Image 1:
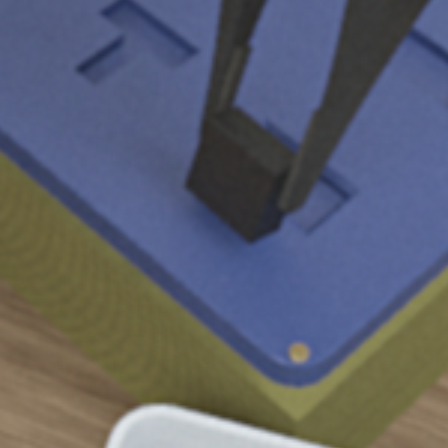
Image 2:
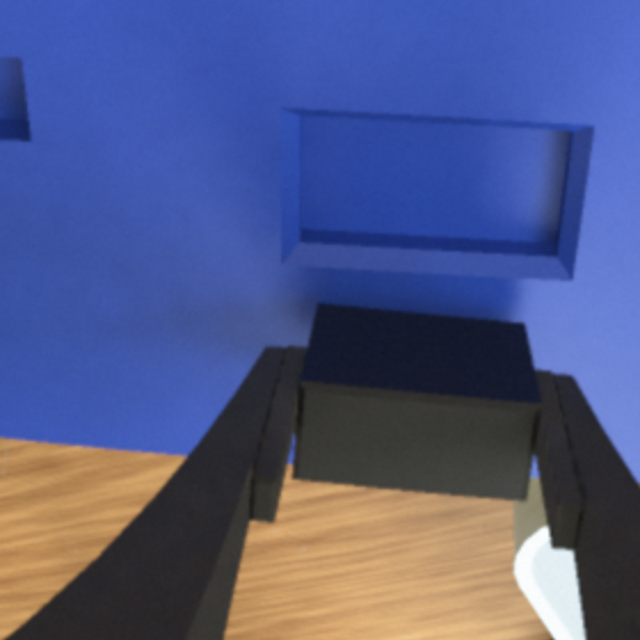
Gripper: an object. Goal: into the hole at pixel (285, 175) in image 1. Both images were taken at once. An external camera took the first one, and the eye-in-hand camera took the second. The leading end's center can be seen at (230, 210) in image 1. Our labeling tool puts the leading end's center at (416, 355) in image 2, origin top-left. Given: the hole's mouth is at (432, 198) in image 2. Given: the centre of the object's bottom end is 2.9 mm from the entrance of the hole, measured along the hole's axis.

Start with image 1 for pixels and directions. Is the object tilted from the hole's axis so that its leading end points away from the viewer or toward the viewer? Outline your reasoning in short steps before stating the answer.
If it were straight, the object would be seen about 38° from end-on
It's seen about 52° from end-on
Its rear end leans 52 - 38 = 14° away from the viewer, so its leading end points toward the viewer
So: toward
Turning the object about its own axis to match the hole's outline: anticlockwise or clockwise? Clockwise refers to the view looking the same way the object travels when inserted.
anticlockwise
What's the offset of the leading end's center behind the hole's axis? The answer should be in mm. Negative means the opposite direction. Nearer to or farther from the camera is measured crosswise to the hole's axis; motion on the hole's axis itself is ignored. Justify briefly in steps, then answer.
Image 1: leading end at (230, 210), hole at (285, 175)
Image 2: leading end at (416, 355), hole at (432, 198)
Let g be the gap along the axis, d the offset away from image 1's camera, and s the offset to the right in image 1
s ≈ -13.5 mm
In image 1 it looks -11.0 mm out along the axis: 0.63 g + 0.78 d + 0.02 s = -11.0
In image 2 it looks 19.3 mm out along the axis: 0.54 g - 0.68 d - 0.5 s = 19.3
Solving: g = 2.9 mm, d = -16.1 mm
So: -16.1
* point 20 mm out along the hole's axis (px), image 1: (291, 127)
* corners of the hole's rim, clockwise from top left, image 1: (221, 159), (265, 125), (350, 190), (307, 227)
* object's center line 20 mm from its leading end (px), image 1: (251, 152)
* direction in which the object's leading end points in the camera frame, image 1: [-0.25, 0.82, 0.51]
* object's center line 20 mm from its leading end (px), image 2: (415, 425)
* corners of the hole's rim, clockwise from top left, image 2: (297, 124), (575, 139), (558, 266), (297, 252)
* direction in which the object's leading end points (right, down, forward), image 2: [0.04, -0.24, 0.97]
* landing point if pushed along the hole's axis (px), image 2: (417, 340)
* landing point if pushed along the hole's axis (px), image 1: (229, 217)
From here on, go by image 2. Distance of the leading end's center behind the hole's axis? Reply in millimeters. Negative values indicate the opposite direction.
21.1
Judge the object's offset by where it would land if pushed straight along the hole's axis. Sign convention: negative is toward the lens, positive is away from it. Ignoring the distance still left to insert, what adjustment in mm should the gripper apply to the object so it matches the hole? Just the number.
-21.1
